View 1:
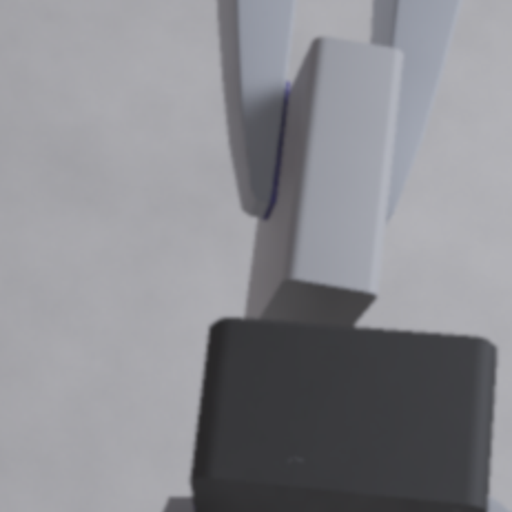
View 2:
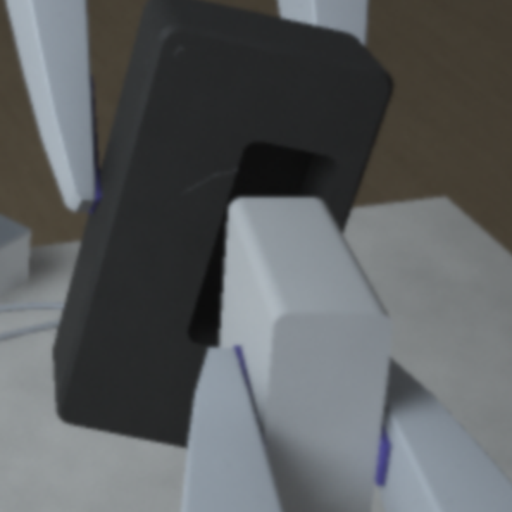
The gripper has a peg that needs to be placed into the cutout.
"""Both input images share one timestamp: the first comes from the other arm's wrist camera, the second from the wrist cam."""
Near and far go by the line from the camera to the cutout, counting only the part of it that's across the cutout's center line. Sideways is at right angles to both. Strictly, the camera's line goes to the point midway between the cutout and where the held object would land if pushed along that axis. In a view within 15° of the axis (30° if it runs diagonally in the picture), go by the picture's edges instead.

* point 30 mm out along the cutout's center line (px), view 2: (299, 347)
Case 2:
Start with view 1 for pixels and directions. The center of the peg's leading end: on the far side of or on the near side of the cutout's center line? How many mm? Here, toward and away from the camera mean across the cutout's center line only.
far side, 2.8 mm
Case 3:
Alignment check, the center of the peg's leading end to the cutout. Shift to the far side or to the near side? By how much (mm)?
near side, 2.8 mm
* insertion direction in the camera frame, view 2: [0.02, -0.40, 0.91]
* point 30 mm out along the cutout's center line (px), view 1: (316, 204)
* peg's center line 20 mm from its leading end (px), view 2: (295, 373)
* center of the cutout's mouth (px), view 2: (260, 252)
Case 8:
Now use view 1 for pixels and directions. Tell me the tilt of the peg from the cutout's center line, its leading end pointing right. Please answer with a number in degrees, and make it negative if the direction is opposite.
-1
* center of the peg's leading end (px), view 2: (270, 306)
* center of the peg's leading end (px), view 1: (303, 325)
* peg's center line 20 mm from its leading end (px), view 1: (318, 199)
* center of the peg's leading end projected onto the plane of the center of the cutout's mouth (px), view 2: (255, 270)
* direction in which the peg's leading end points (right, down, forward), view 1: [-0.16, 0.95, -0.25]
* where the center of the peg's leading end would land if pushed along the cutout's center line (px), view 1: (295, 406)
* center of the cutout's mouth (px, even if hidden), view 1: (296, 400)
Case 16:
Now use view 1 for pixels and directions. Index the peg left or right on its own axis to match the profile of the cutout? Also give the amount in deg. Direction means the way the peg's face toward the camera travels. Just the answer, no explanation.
left, 13 deg
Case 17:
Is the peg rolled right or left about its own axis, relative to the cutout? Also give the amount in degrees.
right, 13 deg
